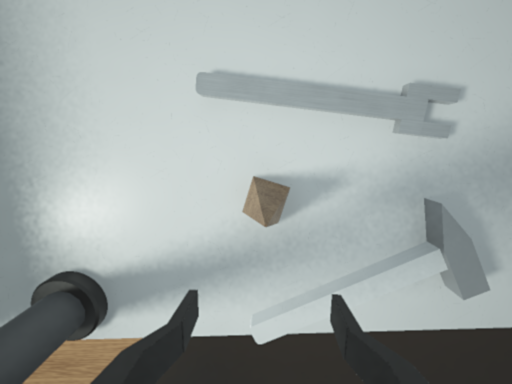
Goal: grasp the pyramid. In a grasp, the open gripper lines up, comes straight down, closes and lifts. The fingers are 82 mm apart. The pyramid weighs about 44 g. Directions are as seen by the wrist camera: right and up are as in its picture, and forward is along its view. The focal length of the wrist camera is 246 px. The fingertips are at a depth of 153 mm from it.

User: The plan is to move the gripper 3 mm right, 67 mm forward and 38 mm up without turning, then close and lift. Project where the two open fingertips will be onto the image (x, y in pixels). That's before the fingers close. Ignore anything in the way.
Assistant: (219, 227) and (310, 229)

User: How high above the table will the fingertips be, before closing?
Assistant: 76 mm

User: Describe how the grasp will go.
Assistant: It's held firmly, and lifts cleanly.

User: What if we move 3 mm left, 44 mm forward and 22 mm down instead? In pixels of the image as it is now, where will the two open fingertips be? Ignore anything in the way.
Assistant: (207, 305) and (309, 308)

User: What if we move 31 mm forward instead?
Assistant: (208, 284) and (317, 287)

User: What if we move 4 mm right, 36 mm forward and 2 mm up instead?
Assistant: (214, 278) and (321, 282)

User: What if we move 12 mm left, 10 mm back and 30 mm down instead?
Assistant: (173, 362) and (314, 368)
